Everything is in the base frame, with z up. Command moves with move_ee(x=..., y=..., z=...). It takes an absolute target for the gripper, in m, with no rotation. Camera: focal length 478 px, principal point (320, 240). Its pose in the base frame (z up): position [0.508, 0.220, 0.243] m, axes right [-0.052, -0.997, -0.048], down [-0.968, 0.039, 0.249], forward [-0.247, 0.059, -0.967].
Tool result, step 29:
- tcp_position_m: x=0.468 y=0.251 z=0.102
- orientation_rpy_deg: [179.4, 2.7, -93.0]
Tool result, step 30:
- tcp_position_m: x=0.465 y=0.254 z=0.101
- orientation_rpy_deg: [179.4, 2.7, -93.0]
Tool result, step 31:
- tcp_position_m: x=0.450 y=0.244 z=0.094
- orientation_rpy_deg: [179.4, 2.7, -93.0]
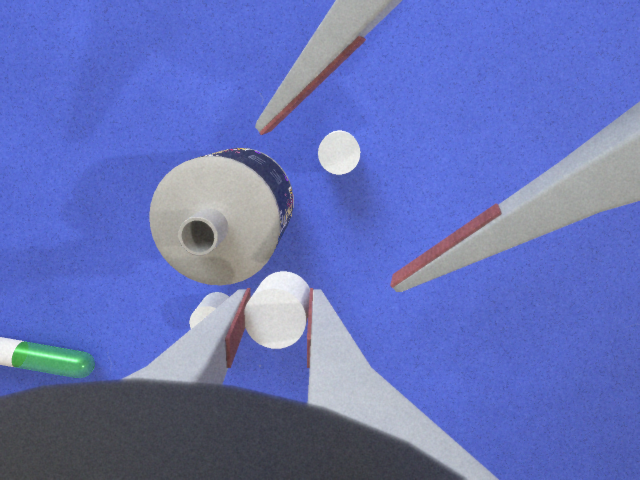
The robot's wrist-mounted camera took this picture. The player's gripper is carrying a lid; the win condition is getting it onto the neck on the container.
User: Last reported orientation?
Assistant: [179.4, 2.7, -93.0]

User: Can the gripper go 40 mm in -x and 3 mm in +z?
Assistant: move_ee(x=0.410, y=0.244, z=0.097)

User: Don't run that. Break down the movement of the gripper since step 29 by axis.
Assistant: x=-0.018 y=-0.007 z=-0.008

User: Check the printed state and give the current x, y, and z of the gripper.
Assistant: x=0.450 y=0.244 z=0.094
